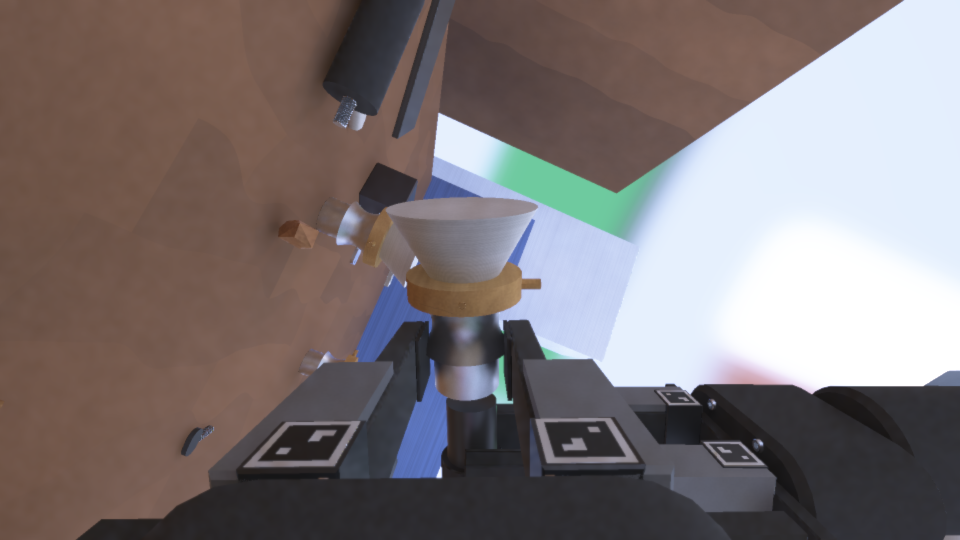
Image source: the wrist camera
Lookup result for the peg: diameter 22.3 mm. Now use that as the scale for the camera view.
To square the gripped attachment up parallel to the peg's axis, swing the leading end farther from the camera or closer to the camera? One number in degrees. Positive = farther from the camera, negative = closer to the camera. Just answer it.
-7.3

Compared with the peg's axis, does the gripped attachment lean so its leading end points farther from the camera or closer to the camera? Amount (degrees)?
farther, 7.3°

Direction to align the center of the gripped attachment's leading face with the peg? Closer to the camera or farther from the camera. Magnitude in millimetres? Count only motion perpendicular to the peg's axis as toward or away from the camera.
closer, 1.3 mm
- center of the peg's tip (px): (471, 399)
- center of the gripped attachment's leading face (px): (467, 382)
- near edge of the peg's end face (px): (471, 412)
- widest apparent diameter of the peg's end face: 51 px
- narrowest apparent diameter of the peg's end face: 24 px
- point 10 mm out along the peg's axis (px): (470, 378)
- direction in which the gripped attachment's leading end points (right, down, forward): [0.02, 0.96, 0.29]
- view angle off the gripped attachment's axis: 58.0°
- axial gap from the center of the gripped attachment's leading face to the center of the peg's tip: 7.7 mm
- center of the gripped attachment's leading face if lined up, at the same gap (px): (470, 383)
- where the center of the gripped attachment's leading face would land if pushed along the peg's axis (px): (467, 398)
